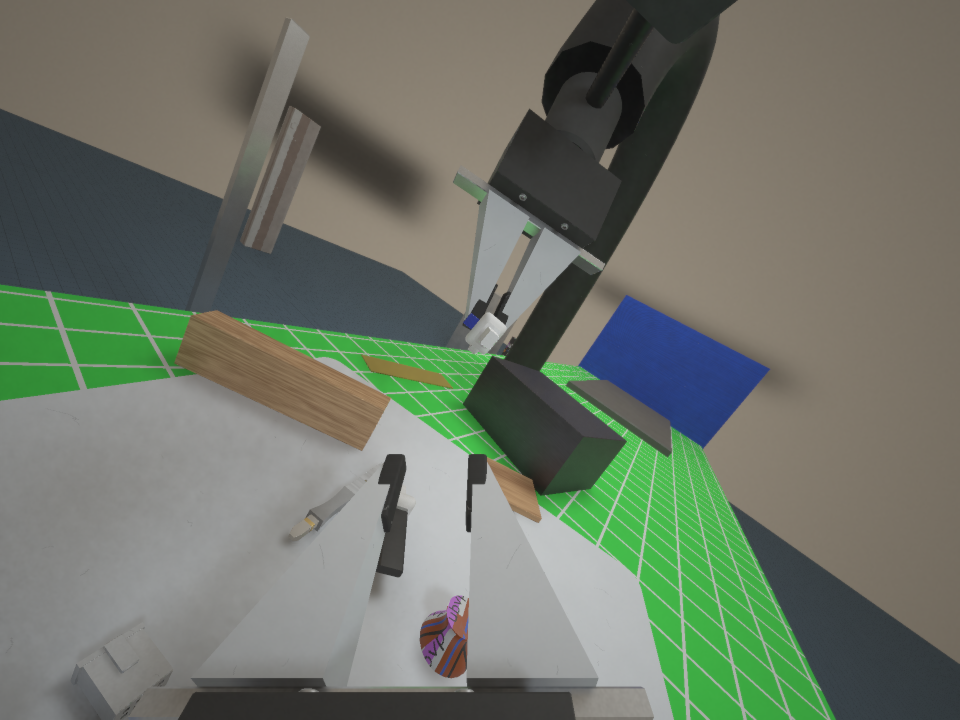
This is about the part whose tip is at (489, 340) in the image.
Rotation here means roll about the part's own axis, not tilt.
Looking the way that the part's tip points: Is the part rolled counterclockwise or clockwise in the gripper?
Counterclockwise
